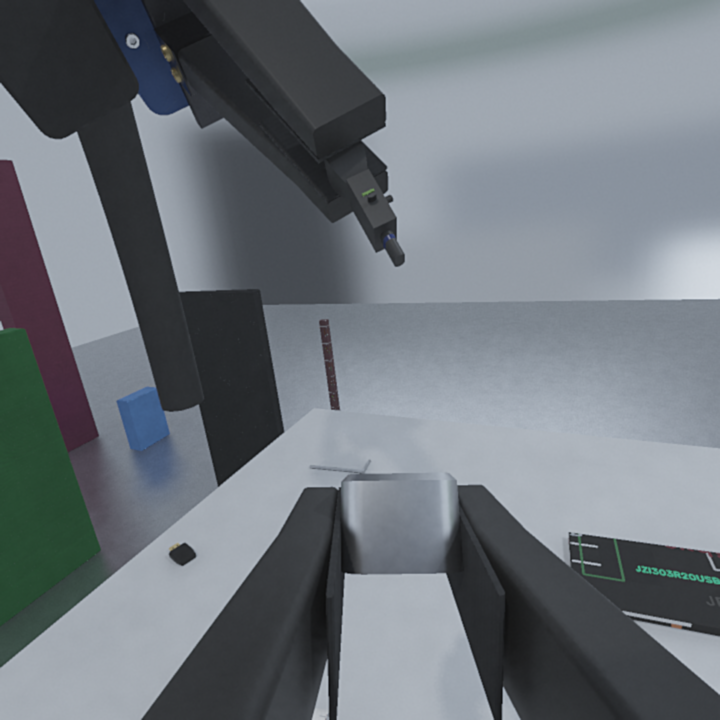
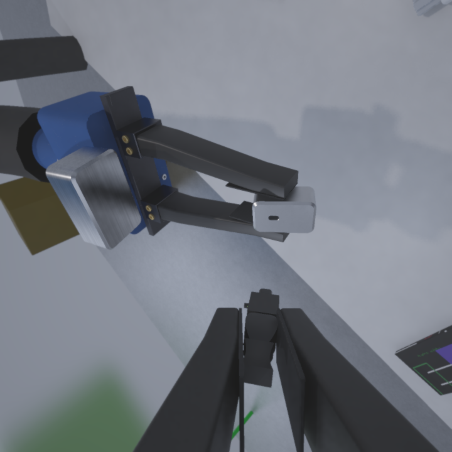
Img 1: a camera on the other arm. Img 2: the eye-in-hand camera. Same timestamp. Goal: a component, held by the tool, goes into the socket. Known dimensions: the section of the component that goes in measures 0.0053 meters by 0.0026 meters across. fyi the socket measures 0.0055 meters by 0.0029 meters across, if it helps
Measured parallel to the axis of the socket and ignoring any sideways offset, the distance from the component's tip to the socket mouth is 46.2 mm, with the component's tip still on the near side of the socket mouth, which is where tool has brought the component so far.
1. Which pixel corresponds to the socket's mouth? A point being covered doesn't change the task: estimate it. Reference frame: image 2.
(273, 218)

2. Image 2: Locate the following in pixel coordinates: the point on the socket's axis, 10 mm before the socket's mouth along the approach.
(272, 230)

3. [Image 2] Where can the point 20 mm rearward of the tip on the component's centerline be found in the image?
(262, 318)

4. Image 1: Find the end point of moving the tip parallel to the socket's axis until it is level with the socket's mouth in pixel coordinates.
(409, 475)

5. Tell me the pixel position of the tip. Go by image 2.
(265, 291)

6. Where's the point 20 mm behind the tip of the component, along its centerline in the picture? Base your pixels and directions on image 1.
(361, 192)

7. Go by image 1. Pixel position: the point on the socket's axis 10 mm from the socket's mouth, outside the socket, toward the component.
(391, 424)

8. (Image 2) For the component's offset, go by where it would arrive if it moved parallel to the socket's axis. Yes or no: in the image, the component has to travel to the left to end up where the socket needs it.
No

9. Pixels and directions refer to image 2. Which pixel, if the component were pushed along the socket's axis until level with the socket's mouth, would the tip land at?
(271, 222)

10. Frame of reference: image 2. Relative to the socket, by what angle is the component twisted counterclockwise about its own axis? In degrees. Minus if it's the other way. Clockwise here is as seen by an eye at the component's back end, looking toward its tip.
-4

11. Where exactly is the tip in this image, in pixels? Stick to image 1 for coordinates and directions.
(399, 260)

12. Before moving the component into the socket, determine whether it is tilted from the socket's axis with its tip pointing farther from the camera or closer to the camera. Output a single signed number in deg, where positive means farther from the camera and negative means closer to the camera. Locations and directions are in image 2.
25

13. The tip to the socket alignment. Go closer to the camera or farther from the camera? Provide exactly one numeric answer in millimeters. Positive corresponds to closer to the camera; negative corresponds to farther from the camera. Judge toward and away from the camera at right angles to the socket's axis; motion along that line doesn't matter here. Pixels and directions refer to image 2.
3.2

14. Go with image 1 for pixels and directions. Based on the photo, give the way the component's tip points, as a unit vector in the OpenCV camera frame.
[0.43, 0.86, -0.27]

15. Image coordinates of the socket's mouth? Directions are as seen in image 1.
(392, 475)
